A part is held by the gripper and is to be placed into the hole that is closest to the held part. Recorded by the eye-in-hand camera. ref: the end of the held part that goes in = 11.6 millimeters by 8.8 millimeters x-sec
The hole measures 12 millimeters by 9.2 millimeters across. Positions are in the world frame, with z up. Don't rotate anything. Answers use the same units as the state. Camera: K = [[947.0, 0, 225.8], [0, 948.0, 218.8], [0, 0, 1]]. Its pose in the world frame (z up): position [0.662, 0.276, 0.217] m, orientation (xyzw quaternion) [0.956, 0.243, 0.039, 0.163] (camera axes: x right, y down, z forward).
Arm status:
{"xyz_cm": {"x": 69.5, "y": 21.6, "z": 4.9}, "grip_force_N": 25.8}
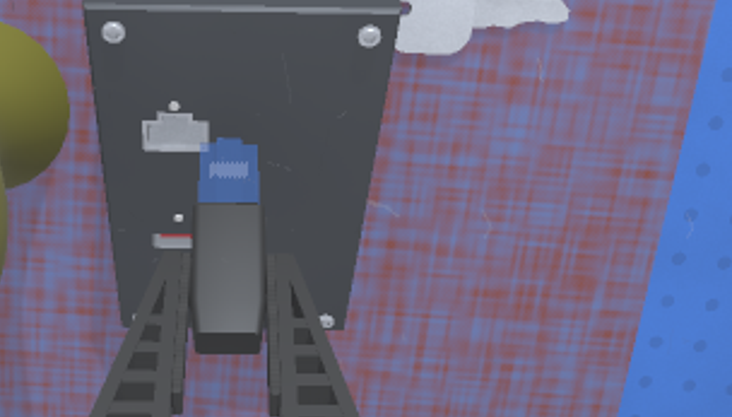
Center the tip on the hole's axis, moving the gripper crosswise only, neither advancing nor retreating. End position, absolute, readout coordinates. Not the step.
{"x": 68.6, "y": 20.8, "z": 4.8}
